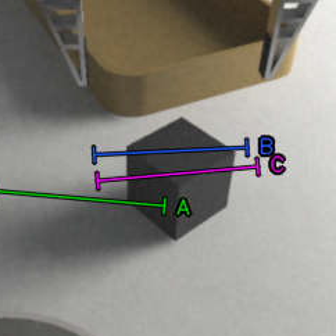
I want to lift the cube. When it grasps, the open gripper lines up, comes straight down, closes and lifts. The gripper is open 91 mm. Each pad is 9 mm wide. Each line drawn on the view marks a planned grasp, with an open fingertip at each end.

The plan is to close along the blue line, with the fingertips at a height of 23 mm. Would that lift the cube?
No.
